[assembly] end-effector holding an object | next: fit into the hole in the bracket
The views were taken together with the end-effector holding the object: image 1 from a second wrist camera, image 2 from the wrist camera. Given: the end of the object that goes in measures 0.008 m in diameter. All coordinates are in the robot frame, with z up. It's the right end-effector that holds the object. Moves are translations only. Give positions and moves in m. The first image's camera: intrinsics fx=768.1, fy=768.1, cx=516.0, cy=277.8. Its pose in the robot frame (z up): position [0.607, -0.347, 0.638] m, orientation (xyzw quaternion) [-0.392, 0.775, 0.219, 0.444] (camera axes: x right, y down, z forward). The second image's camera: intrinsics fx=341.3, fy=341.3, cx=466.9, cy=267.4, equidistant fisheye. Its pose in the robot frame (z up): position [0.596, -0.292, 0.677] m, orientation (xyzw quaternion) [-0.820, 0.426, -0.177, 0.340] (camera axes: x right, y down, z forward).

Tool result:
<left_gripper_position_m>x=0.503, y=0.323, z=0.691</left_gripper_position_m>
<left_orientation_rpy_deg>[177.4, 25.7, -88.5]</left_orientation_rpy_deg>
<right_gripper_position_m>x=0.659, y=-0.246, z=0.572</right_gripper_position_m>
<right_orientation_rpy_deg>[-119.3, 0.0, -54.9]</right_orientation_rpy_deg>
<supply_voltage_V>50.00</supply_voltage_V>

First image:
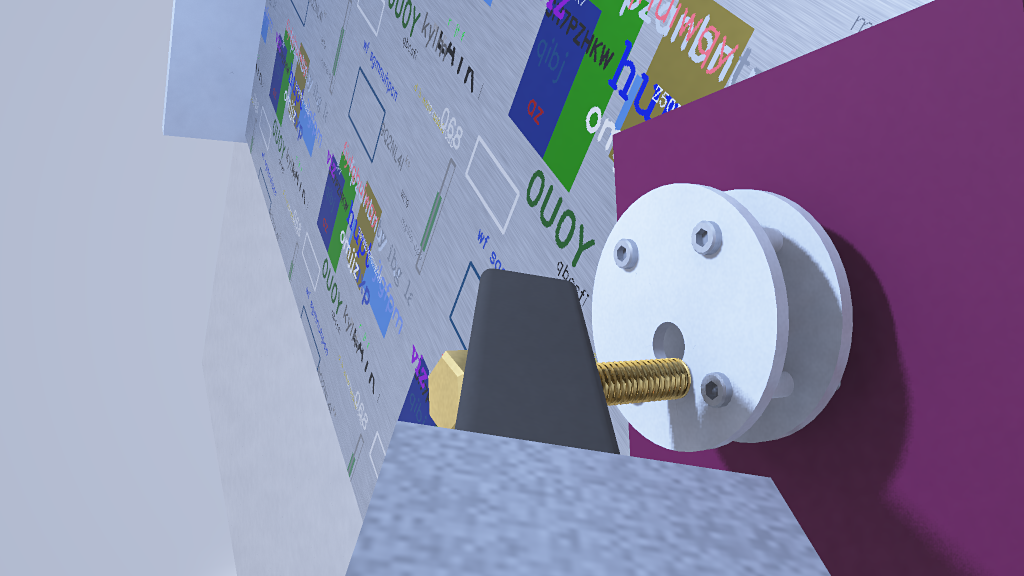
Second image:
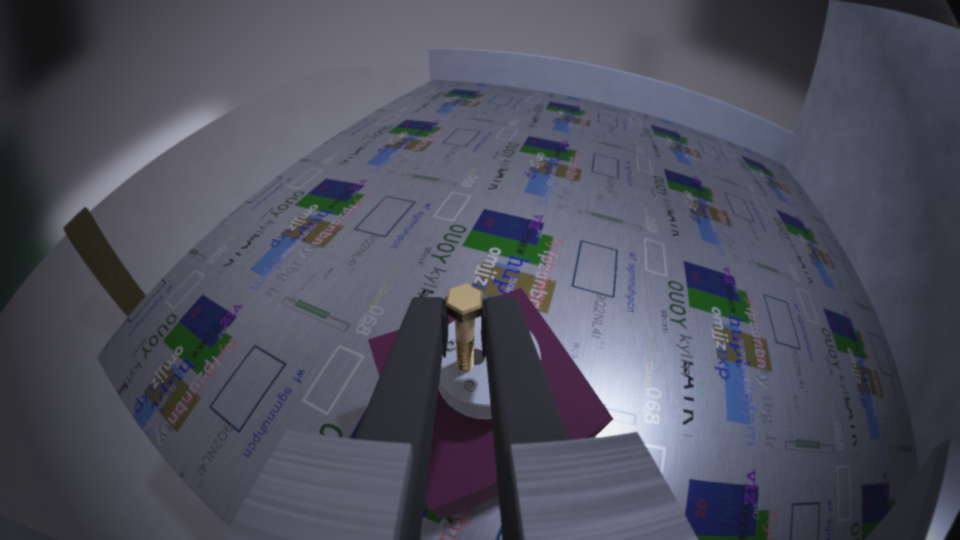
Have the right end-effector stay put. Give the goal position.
x=0.659, y=-0.246, z=0.572
